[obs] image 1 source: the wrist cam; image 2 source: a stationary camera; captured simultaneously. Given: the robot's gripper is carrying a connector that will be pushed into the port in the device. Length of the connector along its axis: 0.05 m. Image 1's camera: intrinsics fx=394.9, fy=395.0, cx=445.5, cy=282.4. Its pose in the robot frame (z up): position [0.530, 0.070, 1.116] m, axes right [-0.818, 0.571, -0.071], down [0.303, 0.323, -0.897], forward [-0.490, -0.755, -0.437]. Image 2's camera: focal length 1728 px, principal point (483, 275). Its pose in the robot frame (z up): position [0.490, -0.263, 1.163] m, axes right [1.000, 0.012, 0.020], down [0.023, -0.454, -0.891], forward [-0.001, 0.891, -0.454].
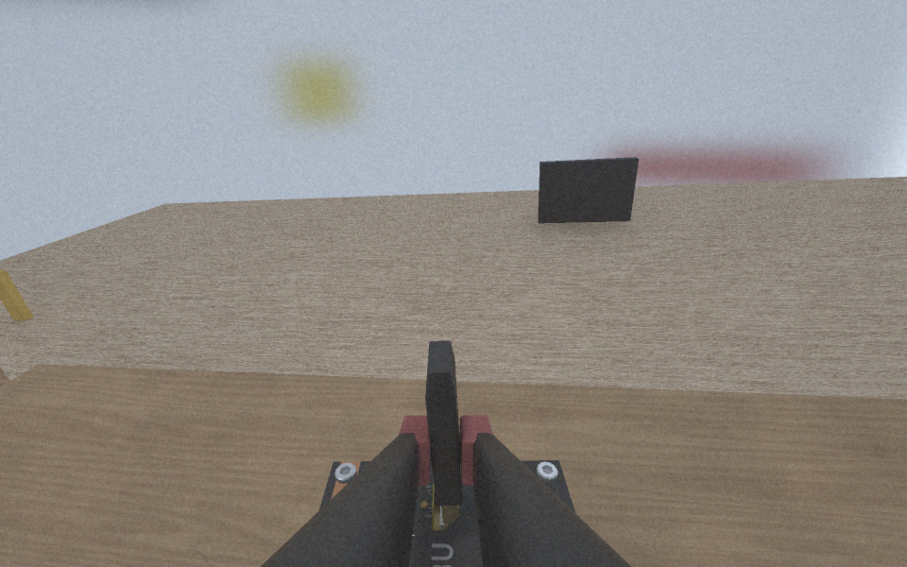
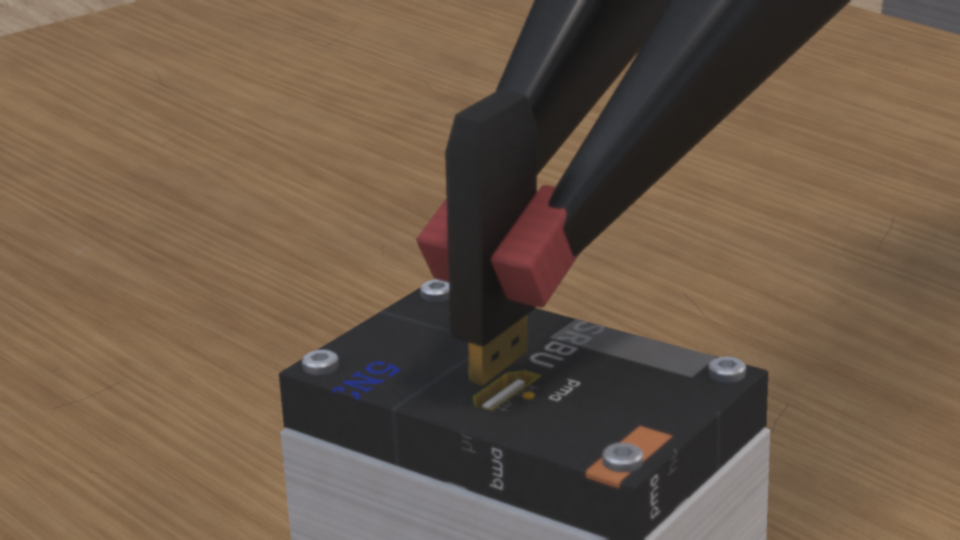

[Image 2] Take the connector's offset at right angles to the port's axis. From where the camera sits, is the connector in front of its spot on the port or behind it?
behind
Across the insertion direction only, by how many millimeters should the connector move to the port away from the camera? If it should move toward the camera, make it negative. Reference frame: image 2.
-2.4 mm
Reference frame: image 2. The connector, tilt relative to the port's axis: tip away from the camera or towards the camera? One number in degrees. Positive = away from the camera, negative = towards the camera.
4
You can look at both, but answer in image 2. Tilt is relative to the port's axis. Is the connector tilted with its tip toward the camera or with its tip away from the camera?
It's tilted 4° with its tip away from the camera.
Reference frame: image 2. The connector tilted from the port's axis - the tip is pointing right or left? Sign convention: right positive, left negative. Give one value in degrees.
-1
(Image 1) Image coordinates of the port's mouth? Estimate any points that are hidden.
(442, 504)
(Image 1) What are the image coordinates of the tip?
(450, 500)
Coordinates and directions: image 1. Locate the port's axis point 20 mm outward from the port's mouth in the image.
(442, 457)
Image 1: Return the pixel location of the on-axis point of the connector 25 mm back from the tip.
(445, 435)
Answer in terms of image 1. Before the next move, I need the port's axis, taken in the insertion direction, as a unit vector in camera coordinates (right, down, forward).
[0.00, 0.90, 0.44]
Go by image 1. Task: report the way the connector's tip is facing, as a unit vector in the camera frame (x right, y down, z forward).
[0.06, 0.92, 0.40]
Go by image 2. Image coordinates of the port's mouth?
(503, 389)
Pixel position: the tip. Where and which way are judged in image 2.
(495, 365)
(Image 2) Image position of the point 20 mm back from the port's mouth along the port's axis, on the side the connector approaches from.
(499, 287)
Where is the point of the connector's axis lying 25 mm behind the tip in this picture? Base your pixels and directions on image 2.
(493, 241)
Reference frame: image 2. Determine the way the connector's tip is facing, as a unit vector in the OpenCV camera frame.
[0.02, 0.88, 0.48]
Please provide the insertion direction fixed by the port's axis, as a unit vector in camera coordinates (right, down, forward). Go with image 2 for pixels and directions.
[0.04, 0.91, 0.42]
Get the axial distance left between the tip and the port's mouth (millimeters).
3.5
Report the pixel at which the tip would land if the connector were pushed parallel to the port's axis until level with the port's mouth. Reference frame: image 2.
(495, 382)
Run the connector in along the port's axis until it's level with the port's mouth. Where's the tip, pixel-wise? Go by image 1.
(450, 508)
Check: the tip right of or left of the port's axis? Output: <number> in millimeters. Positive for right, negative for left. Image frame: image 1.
2.5
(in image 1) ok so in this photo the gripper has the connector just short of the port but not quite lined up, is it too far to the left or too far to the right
too far to the right
